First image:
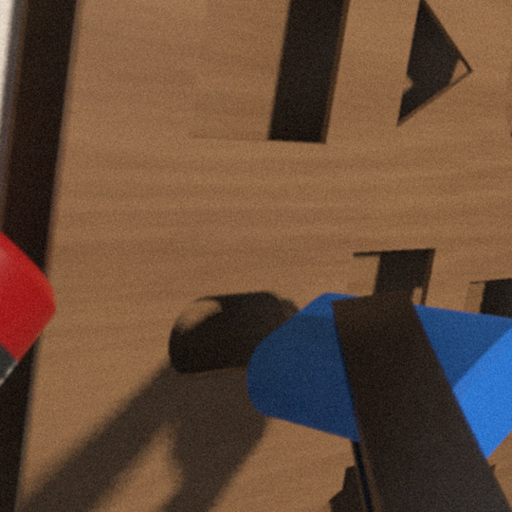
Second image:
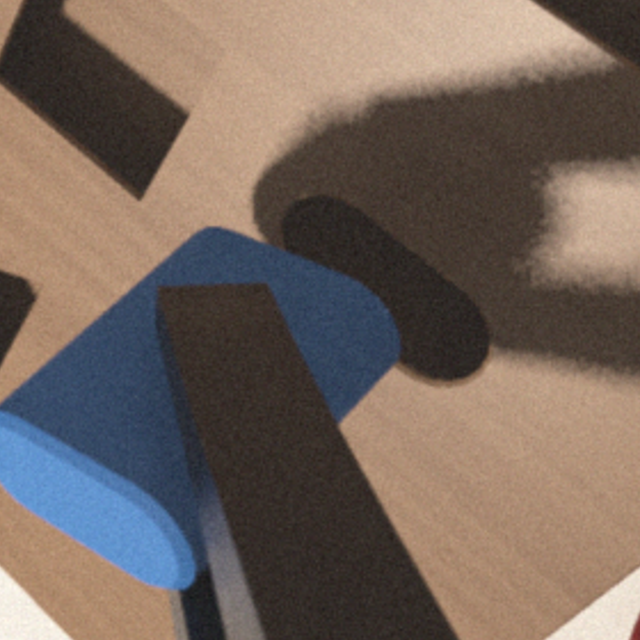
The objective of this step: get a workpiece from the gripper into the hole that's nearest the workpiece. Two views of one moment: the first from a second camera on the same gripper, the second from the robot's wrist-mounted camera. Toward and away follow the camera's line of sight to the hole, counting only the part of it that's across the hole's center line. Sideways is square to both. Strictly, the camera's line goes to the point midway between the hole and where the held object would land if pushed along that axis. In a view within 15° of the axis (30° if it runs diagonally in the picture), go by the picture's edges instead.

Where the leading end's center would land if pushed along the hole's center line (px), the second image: [337, 254]
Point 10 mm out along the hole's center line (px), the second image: [340, 325]
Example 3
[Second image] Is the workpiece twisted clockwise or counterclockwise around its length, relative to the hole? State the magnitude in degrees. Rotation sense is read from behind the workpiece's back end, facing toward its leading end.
Counterclockwise, 25 degrees
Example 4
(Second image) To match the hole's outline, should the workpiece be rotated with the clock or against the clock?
with
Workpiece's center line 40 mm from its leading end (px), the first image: [489, 392]
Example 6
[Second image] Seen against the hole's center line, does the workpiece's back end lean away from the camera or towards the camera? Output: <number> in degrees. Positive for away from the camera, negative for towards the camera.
10
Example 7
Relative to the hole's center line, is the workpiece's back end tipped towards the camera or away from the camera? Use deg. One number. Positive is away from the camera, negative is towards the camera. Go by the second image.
10
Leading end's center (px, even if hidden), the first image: [297, 351]
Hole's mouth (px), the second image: [377, 289]
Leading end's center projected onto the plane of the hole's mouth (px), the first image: [254, 332]
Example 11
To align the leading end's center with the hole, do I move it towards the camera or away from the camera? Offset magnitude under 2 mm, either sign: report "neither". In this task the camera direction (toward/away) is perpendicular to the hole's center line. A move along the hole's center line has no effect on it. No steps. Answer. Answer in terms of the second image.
neither
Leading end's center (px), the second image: [293, 294]
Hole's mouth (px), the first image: [230, 334]
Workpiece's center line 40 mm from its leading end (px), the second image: [89, 490]
